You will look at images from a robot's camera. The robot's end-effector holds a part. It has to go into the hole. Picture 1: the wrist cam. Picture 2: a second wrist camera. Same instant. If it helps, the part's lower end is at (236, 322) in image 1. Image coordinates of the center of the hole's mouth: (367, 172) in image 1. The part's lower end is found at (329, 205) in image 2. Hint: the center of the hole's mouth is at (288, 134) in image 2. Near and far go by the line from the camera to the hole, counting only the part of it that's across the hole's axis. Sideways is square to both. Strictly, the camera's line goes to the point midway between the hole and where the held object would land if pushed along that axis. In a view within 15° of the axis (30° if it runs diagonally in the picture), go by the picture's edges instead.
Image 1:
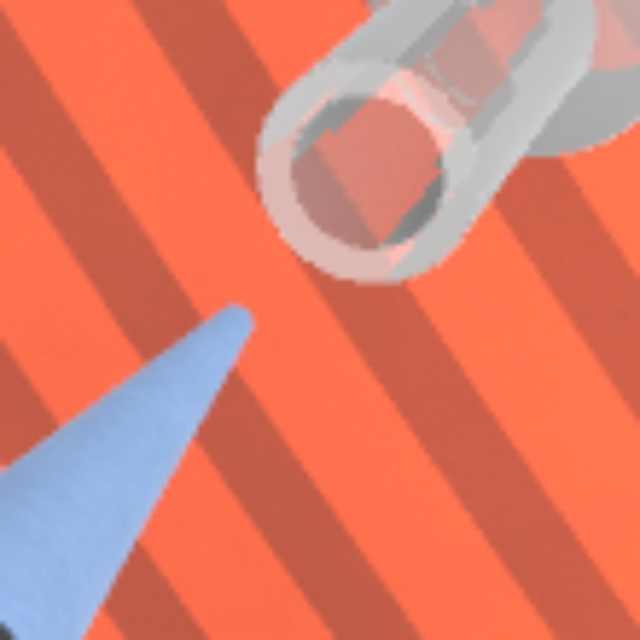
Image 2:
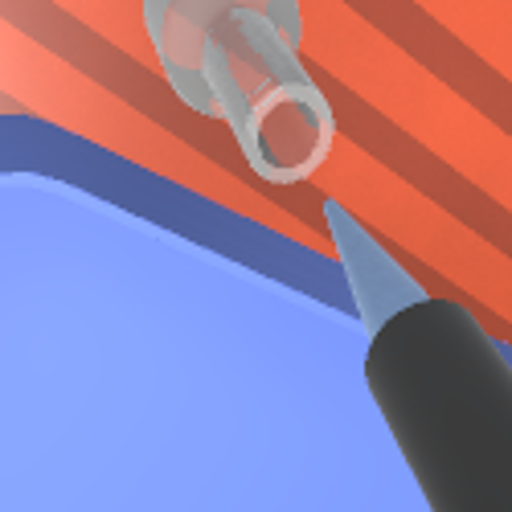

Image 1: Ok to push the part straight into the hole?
Yes. It's lined up and straight, so push it straight in.
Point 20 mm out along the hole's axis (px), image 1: (282, 266)
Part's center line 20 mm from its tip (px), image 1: (112, 462)
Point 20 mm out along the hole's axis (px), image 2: (316, 180)
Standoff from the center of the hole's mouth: 29.8 mm
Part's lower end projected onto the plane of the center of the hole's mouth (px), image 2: (287, 135)
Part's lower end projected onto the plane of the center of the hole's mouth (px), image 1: (370, 173)
